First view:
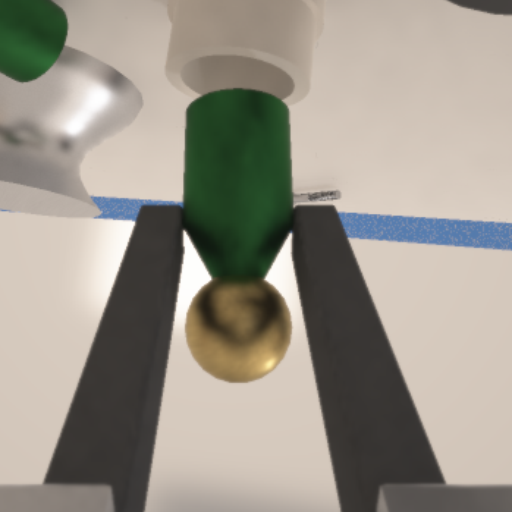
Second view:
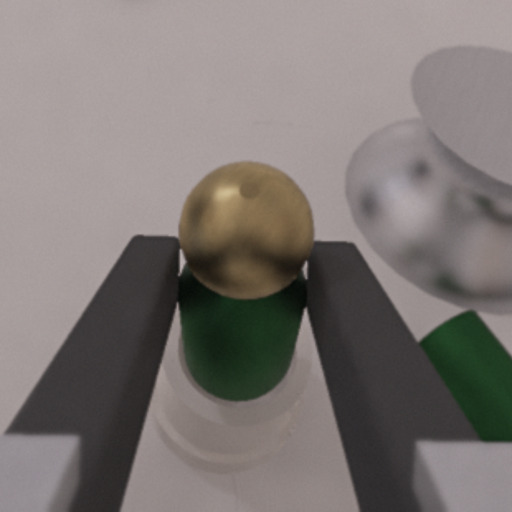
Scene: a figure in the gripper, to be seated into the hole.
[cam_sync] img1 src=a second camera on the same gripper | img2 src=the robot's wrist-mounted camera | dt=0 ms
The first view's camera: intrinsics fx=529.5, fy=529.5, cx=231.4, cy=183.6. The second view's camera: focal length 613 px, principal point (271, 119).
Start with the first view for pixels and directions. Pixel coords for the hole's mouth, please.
(237, 82)
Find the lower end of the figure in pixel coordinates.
(237, 113)
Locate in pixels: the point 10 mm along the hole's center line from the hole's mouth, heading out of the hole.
(232, 118)
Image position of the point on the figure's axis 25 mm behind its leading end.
(237, 209)
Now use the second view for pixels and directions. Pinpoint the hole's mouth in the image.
(238, 346)
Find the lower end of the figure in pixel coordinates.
(238, 344)
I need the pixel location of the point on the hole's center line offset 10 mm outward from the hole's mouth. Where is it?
(244, 326)
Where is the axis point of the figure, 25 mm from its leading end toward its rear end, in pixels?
(242, 297)
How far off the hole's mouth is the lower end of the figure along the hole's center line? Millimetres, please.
10.5 mm
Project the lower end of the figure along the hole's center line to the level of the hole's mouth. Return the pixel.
(232, 365)
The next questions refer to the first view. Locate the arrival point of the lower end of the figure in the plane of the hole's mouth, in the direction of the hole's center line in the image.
(242, 75)
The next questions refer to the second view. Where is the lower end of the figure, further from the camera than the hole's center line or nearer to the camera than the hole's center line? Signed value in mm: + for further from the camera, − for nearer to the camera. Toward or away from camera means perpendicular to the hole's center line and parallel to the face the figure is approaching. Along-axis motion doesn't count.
-5.0
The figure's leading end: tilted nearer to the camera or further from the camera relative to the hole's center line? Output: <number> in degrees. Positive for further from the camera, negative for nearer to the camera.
8
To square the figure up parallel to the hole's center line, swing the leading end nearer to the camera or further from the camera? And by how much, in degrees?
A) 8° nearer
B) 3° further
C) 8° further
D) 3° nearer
A
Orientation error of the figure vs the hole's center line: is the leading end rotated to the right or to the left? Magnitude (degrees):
5° right
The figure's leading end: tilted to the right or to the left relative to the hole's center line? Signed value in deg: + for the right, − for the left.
5
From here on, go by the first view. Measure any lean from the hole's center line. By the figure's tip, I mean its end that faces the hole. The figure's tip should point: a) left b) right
b
